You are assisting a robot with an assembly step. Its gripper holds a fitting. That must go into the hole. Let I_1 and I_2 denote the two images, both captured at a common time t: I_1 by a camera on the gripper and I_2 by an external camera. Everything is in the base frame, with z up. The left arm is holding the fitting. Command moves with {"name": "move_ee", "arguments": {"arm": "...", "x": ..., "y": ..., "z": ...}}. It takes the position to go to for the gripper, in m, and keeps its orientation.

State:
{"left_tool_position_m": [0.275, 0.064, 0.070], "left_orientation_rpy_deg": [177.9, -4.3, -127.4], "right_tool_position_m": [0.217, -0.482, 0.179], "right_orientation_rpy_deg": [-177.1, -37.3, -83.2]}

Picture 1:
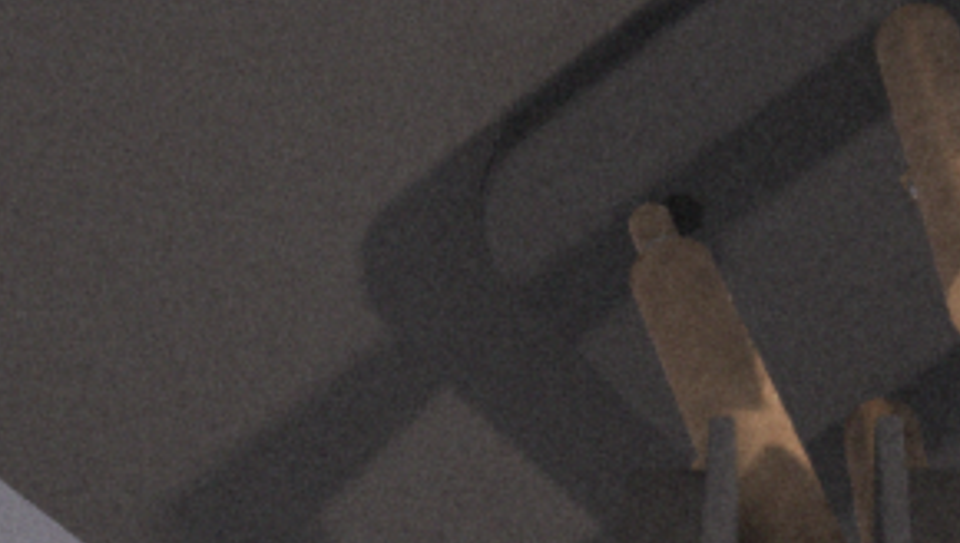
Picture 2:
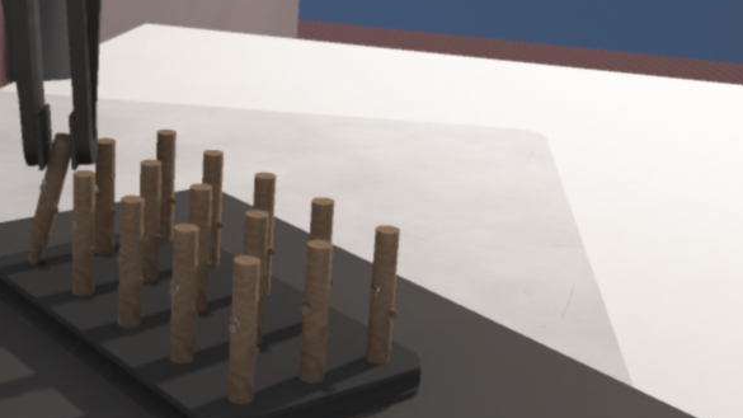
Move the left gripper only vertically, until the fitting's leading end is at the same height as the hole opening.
{"name": "move_ee", "arguments": {"arm": "left", "x": 0.275, "y": 0.064, "z": 0.069}}
